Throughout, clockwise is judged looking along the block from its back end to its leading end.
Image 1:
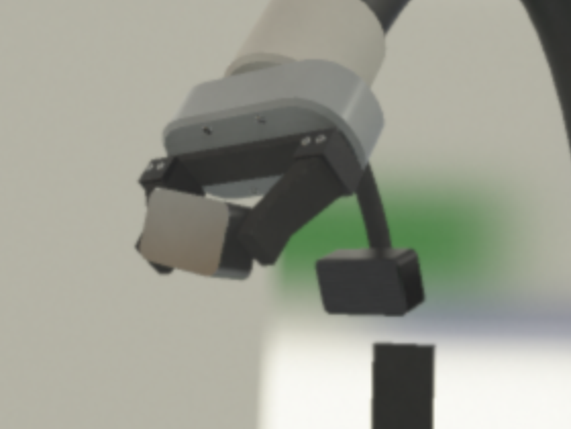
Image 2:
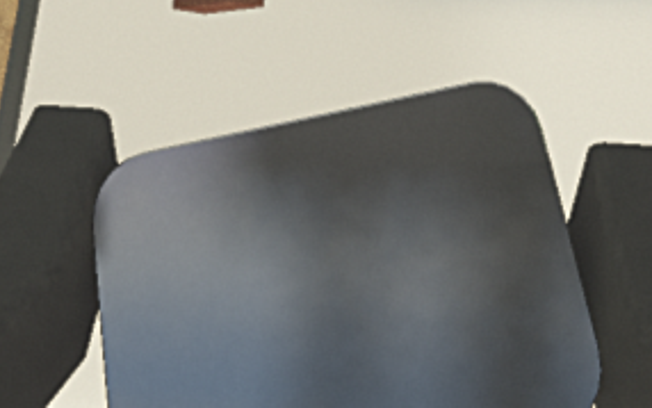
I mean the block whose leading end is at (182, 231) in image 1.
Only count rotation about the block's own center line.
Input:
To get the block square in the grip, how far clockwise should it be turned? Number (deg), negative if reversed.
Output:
15
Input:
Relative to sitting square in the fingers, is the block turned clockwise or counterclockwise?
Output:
Counterclockwise
